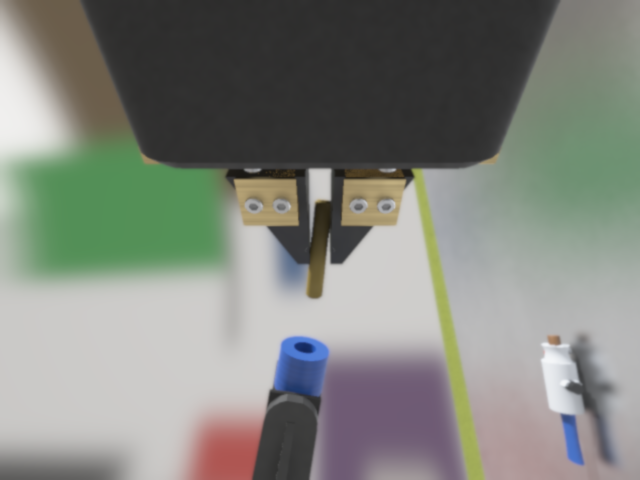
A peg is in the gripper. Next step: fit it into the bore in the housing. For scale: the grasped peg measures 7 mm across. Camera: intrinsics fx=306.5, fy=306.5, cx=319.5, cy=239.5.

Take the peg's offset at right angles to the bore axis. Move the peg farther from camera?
No
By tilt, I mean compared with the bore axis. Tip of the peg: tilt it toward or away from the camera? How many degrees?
Toward, 3.2°
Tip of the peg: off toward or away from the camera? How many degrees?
Away, 3.2°
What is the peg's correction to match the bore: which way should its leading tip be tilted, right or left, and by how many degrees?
Left, 4.0 degrees
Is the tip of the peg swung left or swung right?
It's swung right.
